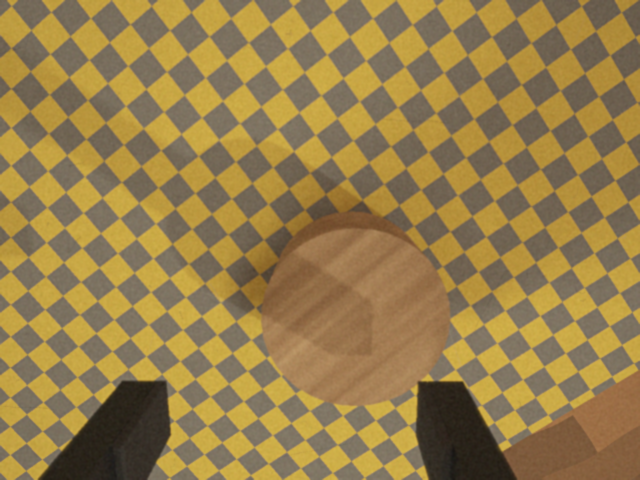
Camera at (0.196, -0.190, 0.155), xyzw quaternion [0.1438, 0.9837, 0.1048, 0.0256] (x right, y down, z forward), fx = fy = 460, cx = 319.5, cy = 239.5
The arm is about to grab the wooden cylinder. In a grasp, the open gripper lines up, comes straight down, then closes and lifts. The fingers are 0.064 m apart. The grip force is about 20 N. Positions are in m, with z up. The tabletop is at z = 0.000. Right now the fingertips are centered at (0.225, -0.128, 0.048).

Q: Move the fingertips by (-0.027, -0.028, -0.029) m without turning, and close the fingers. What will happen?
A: It's held firmly, and lifts cleanly.

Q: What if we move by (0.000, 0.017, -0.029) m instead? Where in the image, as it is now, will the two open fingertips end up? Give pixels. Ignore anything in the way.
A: (218, 403) and (413, 404)

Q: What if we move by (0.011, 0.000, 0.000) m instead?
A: (129, 417) and (374, 418)

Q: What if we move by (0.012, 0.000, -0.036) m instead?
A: (171, 356) and (360, 356)
